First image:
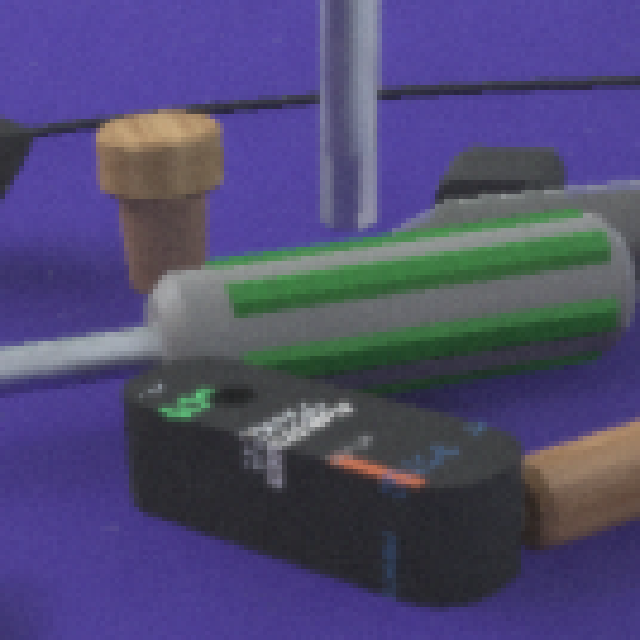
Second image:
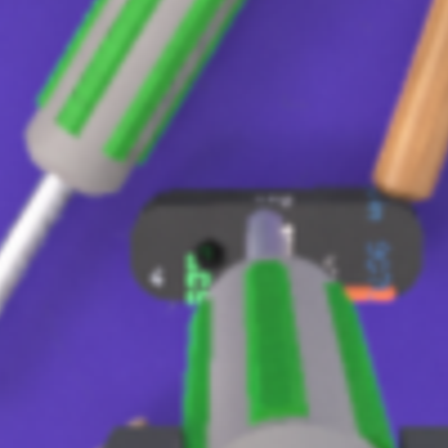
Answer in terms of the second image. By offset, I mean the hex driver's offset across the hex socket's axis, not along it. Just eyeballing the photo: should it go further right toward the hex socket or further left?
It should go further left.
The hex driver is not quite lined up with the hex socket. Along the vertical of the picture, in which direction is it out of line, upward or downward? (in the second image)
Upward
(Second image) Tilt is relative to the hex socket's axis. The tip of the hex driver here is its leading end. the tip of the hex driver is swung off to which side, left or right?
left
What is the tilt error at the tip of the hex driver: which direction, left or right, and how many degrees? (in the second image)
Left, 2.1°
